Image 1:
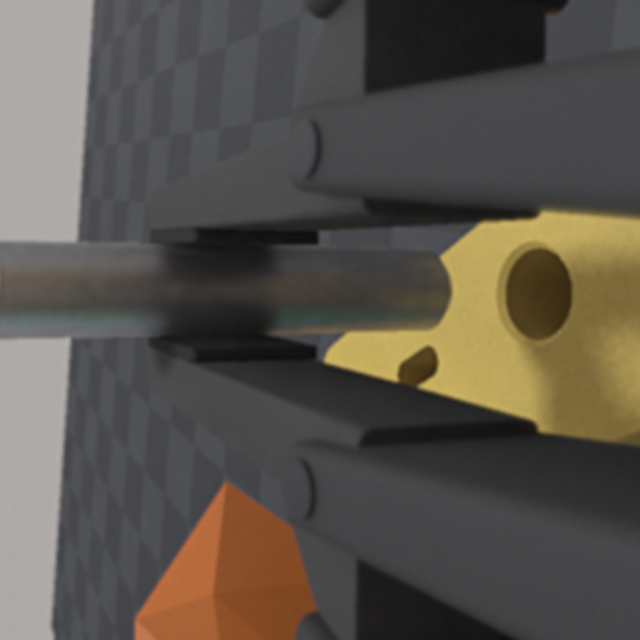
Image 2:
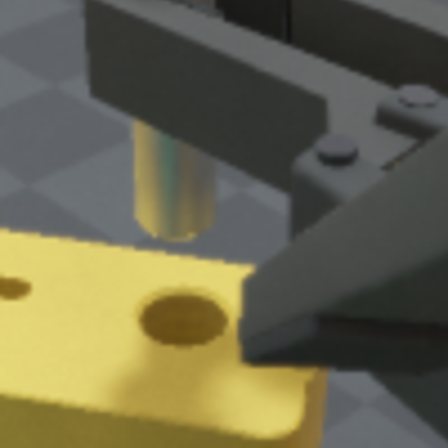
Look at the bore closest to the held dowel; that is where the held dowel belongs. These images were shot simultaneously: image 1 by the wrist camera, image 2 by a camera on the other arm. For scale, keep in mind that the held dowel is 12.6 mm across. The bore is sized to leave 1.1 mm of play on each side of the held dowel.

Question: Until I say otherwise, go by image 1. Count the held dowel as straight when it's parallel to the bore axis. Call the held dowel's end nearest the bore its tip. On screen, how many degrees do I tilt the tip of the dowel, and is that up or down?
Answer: 2°, down
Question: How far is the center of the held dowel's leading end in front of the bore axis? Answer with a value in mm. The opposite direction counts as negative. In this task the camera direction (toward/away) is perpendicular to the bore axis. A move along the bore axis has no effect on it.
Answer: -1.4
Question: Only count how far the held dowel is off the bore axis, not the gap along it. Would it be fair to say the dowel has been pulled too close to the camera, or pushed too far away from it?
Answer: pushed
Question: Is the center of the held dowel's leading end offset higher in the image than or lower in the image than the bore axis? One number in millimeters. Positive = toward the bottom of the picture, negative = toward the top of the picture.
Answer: 0.1
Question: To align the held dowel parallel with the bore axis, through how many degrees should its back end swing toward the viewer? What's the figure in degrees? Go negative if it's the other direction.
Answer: 1
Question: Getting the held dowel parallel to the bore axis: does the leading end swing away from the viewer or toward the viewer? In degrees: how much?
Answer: Away, 1 deg
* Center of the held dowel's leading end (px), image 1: (435, 289)
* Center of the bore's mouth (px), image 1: (532, 293)
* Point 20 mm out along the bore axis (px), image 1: (426, 289)
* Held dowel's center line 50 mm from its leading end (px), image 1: (119, 289)
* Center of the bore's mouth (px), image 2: (183, 315)
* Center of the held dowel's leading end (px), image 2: (177, 225)
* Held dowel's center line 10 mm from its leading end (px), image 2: (175, 172)
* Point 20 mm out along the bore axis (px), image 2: (184, 214)
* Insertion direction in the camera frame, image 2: [-0.07, 0.69, 0.72]
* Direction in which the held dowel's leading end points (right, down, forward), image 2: [-0.03, 0.67, 0.74]
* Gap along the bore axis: 17.4 mm
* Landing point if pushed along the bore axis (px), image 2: (176, 311)
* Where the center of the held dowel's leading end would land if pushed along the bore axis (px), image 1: (525, 293)
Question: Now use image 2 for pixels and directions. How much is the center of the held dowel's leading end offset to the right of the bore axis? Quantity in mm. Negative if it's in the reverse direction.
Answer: -1.1
